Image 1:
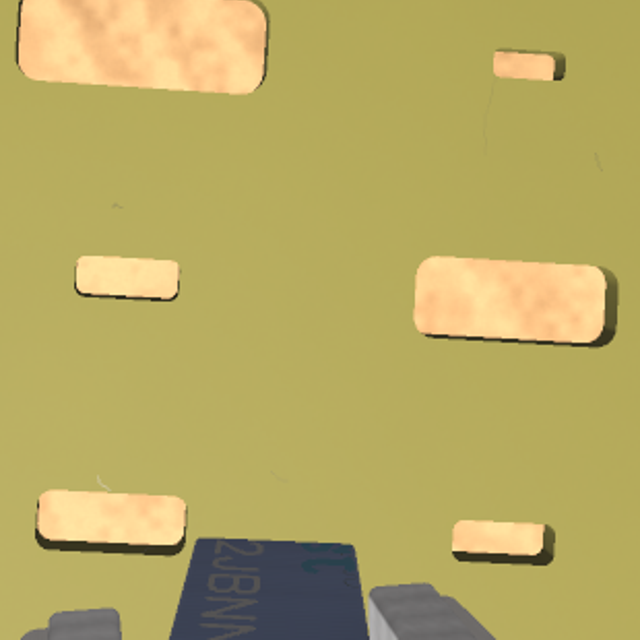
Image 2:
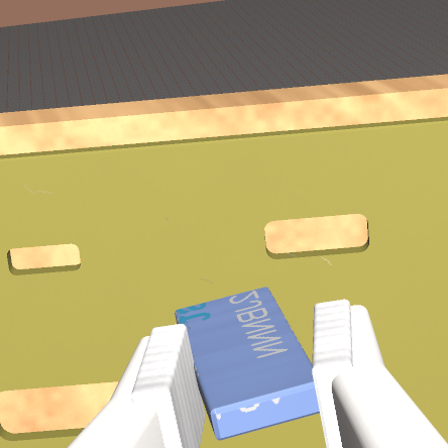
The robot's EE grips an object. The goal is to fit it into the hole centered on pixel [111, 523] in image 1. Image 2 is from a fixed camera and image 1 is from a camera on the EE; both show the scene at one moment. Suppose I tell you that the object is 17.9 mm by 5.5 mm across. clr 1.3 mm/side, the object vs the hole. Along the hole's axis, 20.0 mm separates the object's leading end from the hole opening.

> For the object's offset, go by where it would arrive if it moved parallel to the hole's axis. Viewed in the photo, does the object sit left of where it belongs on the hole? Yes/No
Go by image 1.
No
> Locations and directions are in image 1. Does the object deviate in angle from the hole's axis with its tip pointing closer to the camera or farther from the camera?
Farther
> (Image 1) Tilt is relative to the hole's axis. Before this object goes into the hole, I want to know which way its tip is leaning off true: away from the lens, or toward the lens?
Away from the lens
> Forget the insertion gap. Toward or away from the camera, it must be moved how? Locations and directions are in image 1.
Away from the camera
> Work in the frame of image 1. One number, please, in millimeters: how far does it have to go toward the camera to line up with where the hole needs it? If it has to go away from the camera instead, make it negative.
-1.0 mm
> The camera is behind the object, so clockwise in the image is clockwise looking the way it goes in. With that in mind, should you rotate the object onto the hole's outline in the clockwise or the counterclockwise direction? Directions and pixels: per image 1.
Rotate it in the clockwise direction.
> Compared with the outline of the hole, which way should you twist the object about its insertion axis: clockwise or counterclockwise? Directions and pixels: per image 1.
Twist it clockwise.
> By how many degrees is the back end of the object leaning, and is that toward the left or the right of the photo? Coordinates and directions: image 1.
11°, toward the left.
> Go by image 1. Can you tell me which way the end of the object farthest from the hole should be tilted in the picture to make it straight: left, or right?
Right
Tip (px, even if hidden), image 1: [274, 562]
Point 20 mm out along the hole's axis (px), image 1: [108, 600]
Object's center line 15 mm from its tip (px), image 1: [270, 634]
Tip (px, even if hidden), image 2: [223, 310]
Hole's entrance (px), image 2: [316, 236]
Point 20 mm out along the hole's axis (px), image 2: [322, 275]
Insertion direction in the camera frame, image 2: [0.00, -0.24, 0.97]
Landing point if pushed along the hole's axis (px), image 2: [226, 268]
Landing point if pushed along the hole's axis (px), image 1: [248, 492]
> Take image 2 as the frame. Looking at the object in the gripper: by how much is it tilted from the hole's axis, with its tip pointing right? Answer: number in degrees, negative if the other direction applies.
-12
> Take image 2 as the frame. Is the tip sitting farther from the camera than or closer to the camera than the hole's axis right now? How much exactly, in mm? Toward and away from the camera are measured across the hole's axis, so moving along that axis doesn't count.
Farther, 6.2 mm
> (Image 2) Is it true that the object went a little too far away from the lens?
Yes
